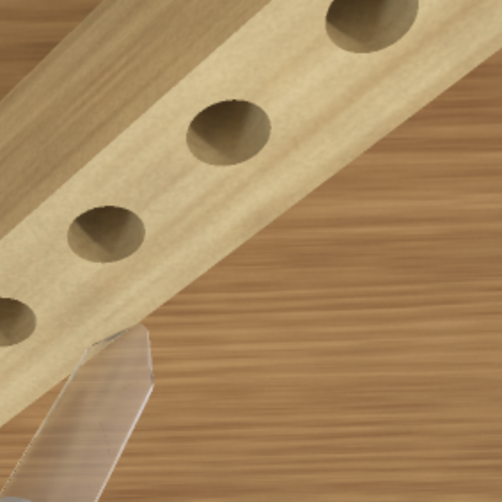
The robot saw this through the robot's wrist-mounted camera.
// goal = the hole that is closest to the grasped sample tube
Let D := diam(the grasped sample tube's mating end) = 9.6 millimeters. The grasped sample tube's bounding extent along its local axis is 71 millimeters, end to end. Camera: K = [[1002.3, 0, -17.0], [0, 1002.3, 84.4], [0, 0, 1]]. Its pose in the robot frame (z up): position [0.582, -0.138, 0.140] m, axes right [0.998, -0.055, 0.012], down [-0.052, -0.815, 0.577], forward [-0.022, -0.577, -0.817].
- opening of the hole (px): x=106, y=235
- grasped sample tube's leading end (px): x=140, y=330
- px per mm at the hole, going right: 6.9
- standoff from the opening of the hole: 16 mm
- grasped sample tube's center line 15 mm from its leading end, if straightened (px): x=157, y=426
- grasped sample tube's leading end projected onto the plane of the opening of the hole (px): x=124, y=244
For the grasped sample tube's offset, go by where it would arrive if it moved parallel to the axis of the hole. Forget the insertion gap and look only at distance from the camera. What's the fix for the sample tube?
Move it toward the camera.
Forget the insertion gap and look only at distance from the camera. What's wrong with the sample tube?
Too far from the camera.
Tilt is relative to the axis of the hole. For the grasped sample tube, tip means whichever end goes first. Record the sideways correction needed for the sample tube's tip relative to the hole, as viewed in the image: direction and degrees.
Left, 26°
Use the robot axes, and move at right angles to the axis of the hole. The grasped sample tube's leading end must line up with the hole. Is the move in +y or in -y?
+y
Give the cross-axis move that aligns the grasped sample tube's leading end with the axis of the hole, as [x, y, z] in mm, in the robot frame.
[-2.8, 2.1, 0.0]
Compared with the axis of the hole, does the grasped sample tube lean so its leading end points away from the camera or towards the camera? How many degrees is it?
13° away
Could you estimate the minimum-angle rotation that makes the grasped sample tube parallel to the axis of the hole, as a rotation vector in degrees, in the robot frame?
[8, 27, 0]
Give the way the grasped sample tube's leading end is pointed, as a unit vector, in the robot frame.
[0.46, -0.14, -0.88]
